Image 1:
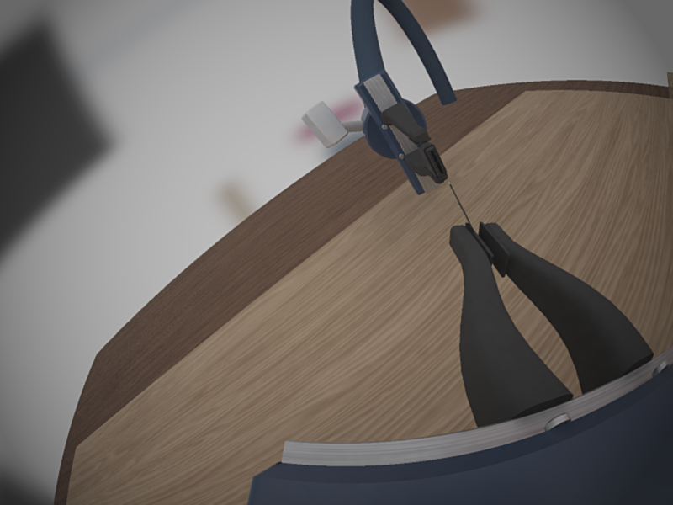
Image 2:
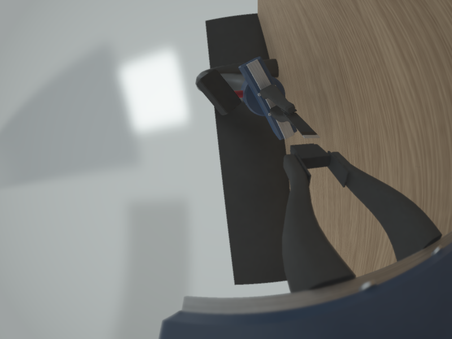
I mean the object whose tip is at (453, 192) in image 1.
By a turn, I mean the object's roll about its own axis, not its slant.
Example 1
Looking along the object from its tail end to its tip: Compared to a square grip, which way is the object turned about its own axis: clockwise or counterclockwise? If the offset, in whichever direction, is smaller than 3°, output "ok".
Counterclockwise

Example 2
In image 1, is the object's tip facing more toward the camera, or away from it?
Away
